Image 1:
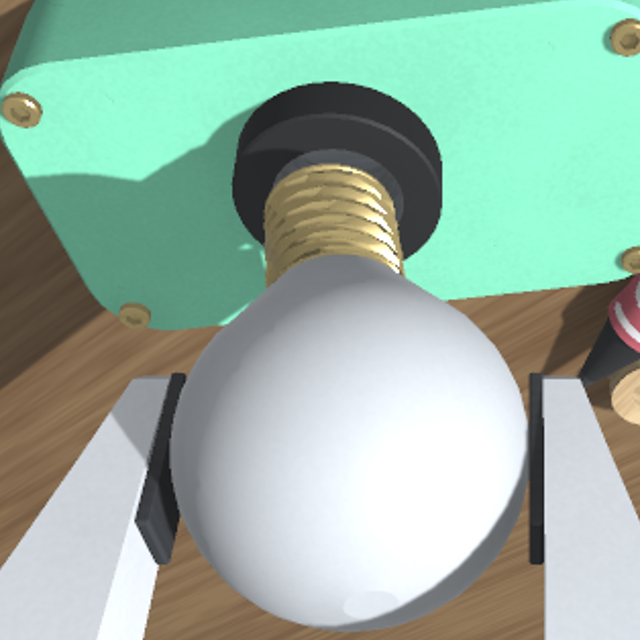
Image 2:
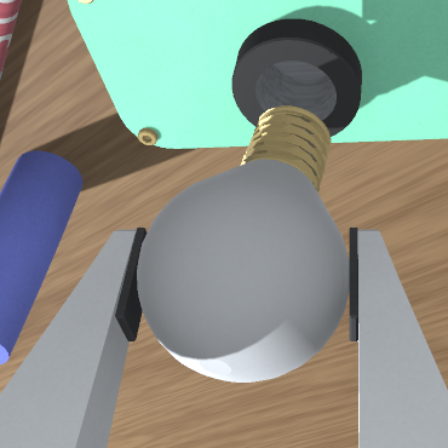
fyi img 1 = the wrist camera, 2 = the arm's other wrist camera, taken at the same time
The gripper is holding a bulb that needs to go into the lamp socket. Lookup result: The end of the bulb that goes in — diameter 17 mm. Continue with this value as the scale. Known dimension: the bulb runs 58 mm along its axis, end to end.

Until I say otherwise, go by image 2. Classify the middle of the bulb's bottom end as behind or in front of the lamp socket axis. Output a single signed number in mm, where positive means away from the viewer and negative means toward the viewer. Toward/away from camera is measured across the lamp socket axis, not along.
5

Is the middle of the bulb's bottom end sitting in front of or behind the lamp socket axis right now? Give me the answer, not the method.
behind

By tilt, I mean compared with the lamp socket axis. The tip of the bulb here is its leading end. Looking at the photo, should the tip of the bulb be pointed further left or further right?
It should be pointed further left.

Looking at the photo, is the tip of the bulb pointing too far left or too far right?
It's pointing too far right.

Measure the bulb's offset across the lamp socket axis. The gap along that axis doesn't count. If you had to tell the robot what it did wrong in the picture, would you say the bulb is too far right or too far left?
I'd say it's too far right.

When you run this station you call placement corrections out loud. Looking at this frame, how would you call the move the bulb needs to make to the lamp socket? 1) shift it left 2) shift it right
1
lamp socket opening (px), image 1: x=338, y=201
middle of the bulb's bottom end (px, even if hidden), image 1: x=329, y=212
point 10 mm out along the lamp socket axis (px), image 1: x=334, y=252
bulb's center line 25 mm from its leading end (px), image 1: x=344, y=356
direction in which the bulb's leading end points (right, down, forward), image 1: [-0.18, -0.78, 0.60]
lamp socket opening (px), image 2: x=296, y=94
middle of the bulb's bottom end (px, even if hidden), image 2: x=294, y=134
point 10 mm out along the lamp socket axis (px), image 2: x=291, y=125
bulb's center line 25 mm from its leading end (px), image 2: x=265, y=219
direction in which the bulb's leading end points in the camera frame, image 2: [0.18, -0.78, 0.60]
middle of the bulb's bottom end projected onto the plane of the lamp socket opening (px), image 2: x=298, y=112
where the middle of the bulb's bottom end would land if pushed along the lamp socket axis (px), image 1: x=332, y=174

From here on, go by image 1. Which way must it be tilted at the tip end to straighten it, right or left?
right

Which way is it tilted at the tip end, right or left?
left
